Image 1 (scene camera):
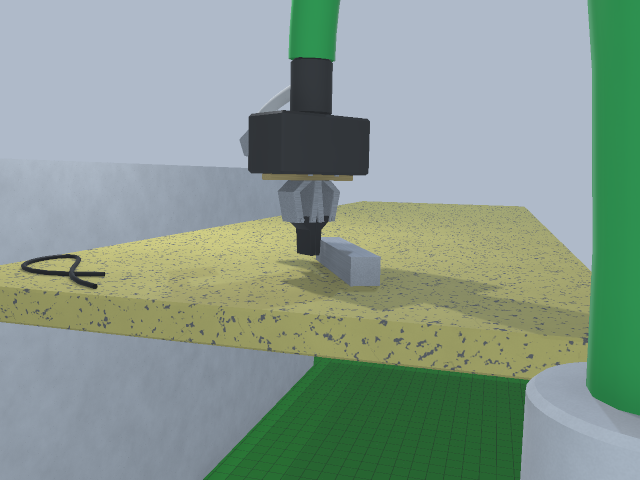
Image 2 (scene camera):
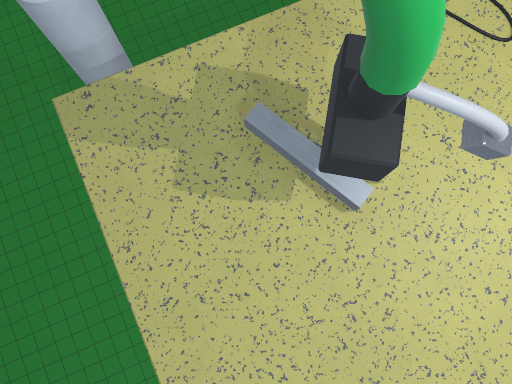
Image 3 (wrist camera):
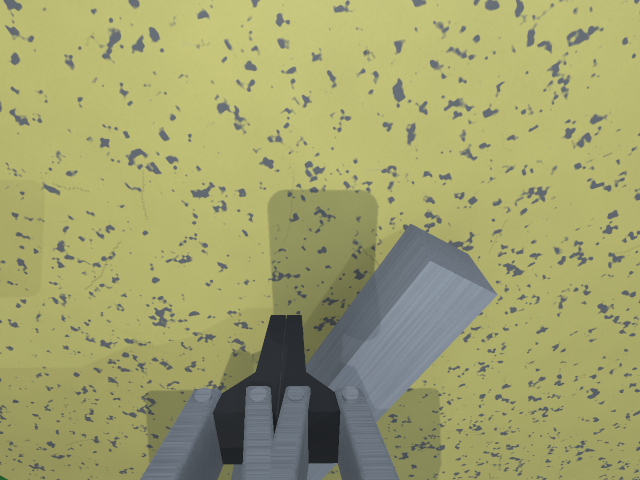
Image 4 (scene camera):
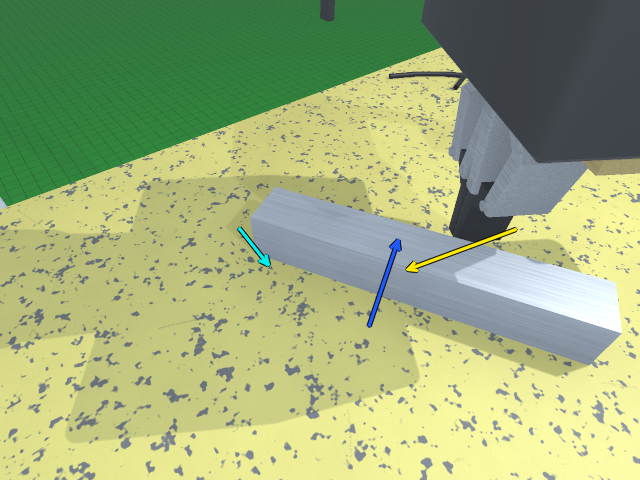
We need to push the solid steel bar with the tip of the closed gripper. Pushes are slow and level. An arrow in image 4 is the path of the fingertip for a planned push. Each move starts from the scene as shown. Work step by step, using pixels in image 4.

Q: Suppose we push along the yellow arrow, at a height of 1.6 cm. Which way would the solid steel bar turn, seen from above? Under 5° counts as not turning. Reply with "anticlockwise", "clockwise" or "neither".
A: Center of mass: (415, 266)
Path: (515, 229) to (408, 269)
Looking along the push, its line passes 0.2 cm left of the center of mass.
The fingertip meets that side 42° from head-on, so it slides along it, and the force ends up left of the center of mass.
That turns it clockwise.
Answer: clockwise

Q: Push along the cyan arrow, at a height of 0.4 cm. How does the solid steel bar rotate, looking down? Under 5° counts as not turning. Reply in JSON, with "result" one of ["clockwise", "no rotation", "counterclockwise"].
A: Center of mass: (415, 266)
Path: (239, 228) to (268, 264)
Looking along the push, its line passes 5.5 cm right of the center of mass.
Pushing on the right turns it counterclockwise.
Answer: {"result": "counterclockwise"}
